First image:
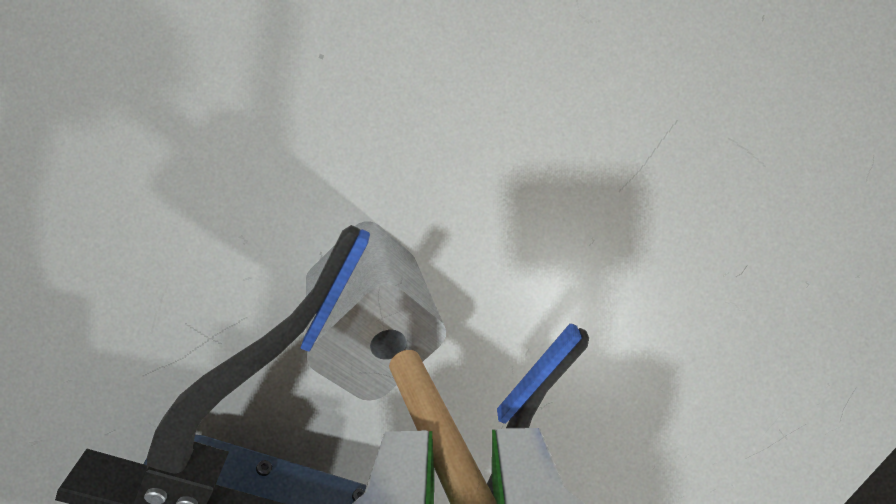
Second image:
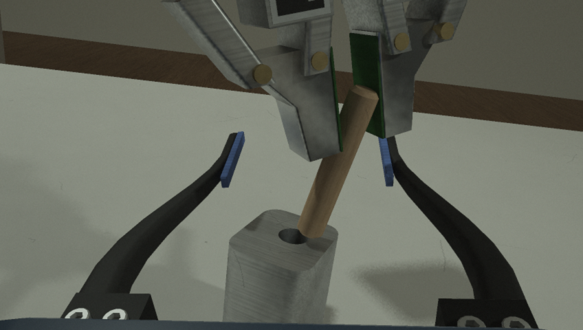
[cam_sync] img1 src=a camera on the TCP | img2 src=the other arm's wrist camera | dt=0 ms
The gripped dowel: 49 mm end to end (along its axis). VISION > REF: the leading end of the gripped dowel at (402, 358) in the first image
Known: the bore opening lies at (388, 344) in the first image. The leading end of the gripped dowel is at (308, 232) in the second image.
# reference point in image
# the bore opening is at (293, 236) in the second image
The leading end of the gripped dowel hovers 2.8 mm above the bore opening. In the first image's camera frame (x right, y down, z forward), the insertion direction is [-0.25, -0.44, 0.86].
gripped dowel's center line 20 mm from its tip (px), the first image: (430, 415)
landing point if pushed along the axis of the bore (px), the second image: (307, 240)
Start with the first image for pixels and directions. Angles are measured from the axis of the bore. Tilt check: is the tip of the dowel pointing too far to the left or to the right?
left
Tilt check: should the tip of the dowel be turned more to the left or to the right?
right
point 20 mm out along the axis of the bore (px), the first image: (400, 395)
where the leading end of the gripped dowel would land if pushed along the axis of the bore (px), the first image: (401, 352)
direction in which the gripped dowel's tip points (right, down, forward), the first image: [-0.40, -0.52, 0.76]
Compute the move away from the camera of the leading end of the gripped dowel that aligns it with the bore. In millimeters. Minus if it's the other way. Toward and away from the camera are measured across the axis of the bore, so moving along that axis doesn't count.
-4
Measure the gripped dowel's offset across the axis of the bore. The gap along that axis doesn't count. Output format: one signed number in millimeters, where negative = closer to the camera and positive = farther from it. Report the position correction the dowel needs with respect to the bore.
-4
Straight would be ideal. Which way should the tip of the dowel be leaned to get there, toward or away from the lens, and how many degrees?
Away from the lens, 8°
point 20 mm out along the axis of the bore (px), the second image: (301, 179)
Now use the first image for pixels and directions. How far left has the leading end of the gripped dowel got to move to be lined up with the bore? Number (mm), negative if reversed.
3
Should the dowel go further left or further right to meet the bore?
left
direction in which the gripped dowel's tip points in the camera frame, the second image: [-0.31, 0.87, 0.39]
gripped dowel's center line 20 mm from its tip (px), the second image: (330, 178)
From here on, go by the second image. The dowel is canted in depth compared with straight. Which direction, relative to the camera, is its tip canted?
Away from the camera
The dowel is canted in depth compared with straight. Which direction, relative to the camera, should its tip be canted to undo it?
Toward the camera
